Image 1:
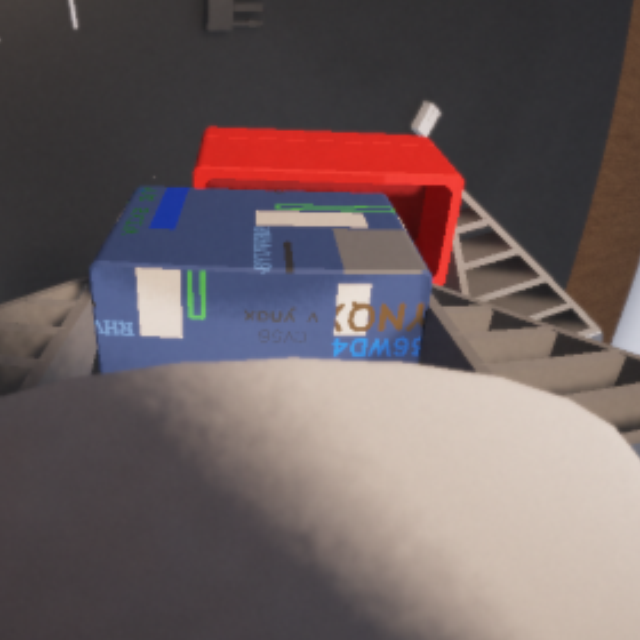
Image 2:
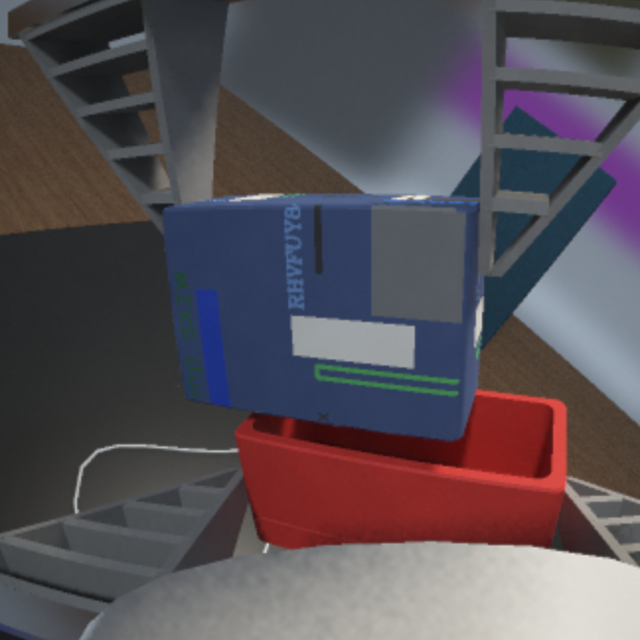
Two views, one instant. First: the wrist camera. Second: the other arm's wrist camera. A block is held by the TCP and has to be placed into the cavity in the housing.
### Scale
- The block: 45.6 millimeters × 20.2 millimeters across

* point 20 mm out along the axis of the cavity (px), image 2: (408, 299)
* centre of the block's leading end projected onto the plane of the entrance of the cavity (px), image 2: (331, 408)
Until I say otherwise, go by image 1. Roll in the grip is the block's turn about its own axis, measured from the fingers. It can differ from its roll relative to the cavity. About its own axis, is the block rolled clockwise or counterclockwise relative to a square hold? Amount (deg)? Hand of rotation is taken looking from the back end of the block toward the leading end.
0 degrees
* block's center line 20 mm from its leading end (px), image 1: (259, 295)
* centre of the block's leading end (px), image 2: (330, 393)
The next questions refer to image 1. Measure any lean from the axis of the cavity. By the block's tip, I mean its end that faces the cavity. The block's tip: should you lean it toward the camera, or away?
toward
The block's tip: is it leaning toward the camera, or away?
away
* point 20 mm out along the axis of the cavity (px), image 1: (342, 291)
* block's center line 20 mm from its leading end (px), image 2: (324, 271)
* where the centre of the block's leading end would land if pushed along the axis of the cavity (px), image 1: (259, 234)
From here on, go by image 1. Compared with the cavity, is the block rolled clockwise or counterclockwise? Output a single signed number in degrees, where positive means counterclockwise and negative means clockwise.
1
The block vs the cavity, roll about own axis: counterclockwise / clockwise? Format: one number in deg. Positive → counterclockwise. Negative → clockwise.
1
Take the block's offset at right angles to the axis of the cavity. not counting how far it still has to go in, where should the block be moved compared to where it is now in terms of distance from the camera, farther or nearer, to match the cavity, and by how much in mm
farther, 1.9 mm
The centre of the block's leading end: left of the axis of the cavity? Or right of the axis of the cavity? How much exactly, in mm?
left, 12.6 mm
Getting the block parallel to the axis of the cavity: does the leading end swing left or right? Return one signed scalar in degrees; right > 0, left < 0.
0
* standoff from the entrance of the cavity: 2.9 mm
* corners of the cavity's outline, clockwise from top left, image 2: (303, 370), (554, 404), (551, 480), (247, 429)
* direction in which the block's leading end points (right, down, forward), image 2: [-0.02, 0.94, 0.35]
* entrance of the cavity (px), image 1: (327, 233)
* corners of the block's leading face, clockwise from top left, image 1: (136, 187), (386, 194), (375, 289), (140, 283)
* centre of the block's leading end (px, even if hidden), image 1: (259, 241)
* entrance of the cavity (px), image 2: (407, 418)
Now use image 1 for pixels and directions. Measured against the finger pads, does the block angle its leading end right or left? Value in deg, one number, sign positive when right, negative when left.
1
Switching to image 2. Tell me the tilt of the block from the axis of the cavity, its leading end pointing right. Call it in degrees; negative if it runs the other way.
0
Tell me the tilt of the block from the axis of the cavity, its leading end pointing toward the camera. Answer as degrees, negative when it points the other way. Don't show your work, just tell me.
4
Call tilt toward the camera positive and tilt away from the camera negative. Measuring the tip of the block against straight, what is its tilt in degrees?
+4°
